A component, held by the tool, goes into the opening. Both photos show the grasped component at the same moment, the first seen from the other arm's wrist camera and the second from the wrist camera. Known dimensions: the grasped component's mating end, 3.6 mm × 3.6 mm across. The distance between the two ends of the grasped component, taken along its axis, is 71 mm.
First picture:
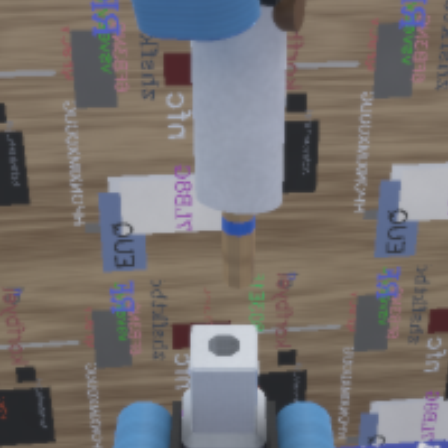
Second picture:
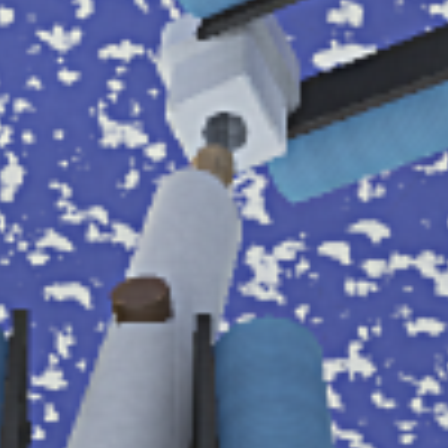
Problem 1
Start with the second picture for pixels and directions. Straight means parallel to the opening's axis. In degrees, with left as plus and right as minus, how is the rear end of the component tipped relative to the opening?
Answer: +6°
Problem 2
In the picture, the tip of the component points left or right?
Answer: right
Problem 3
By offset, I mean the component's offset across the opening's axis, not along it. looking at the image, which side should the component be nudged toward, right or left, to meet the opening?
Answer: right
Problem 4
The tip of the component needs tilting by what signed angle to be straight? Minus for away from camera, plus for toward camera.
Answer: -4°
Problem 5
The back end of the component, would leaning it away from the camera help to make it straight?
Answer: No
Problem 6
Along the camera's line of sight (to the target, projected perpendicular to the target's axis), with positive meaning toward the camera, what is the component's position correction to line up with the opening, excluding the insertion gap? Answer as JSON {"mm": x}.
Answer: {"mm": -2}
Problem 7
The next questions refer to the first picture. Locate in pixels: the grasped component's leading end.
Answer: [238, 280]
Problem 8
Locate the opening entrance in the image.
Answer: [223, 345]
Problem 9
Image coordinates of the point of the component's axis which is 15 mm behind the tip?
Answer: [238, 169]
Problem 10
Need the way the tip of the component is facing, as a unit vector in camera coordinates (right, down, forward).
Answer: [0.01, 0.82, 0.57]
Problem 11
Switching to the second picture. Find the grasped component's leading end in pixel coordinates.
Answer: [214, 162]
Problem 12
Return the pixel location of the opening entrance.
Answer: [225, 132]
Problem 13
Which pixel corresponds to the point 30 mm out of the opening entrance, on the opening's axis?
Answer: [215, 275]
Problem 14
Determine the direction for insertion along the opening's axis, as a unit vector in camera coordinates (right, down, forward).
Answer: [0.12, -0.38, 0.92]
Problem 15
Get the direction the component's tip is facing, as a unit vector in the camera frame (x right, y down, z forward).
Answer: [0.21, -0.43, 0.88]
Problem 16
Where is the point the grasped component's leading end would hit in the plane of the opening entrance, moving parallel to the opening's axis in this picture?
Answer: [218, 116]
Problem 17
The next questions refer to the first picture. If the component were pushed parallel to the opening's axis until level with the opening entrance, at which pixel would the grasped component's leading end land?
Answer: [237, 345]
